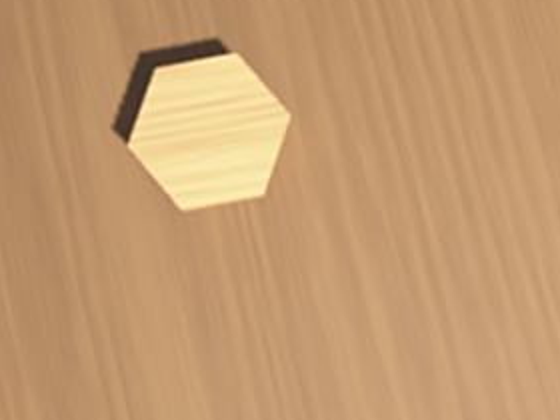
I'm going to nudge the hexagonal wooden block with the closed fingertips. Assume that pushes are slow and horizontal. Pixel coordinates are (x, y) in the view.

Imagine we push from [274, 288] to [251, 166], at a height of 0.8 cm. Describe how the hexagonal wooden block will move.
It slides, and turns counterclockwise by about 30° (seen from above).

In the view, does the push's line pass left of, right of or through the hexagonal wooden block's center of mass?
Right of it

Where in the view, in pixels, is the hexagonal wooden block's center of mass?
[210, 133]
